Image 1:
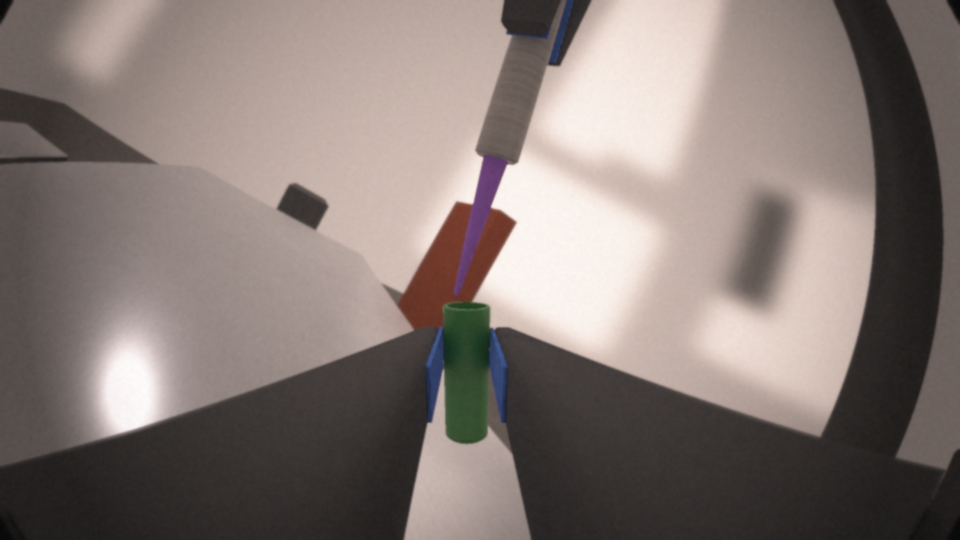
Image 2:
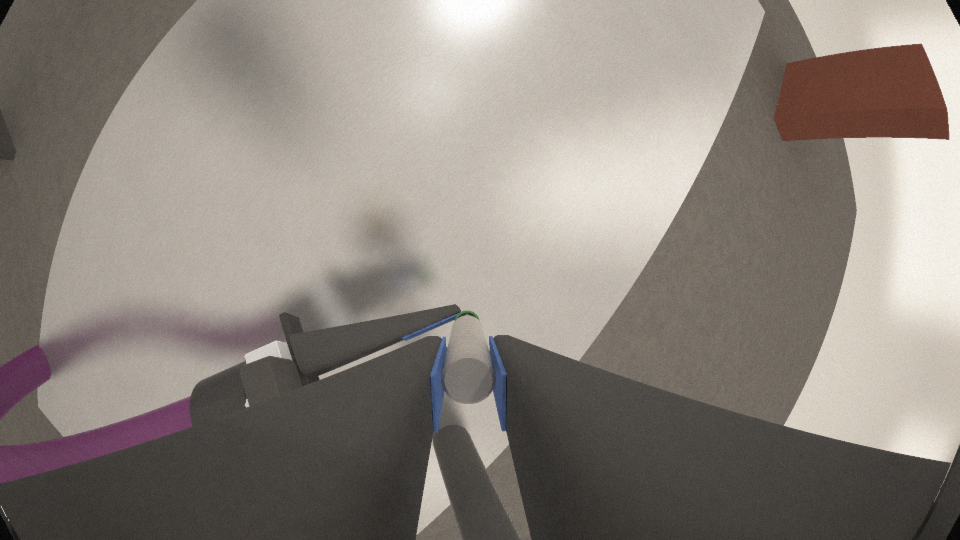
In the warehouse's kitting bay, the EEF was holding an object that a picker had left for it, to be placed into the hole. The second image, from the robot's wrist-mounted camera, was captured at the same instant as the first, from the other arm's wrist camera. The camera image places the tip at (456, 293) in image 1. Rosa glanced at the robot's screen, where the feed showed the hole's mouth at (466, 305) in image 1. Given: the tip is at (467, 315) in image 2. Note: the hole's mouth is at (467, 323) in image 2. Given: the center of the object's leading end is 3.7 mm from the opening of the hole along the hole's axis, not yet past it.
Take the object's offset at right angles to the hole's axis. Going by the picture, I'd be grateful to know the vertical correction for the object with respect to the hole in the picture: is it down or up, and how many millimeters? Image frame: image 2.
Down, 4 mm
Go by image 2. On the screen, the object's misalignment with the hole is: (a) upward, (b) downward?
(a) upward
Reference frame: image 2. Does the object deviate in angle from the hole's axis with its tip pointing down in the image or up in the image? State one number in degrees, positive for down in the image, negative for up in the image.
-17.1
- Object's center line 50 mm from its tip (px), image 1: (498, 152)
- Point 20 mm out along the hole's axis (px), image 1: (467, 246)
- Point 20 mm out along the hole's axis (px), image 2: (467, 318)
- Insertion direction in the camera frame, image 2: [-0.04, 0.28, 0.96]
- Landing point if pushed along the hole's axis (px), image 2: (467, 316)
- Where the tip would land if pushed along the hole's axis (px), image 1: (456, 304)
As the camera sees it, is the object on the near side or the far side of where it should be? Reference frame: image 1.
the far side
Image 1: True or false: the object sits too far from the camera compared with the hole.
True
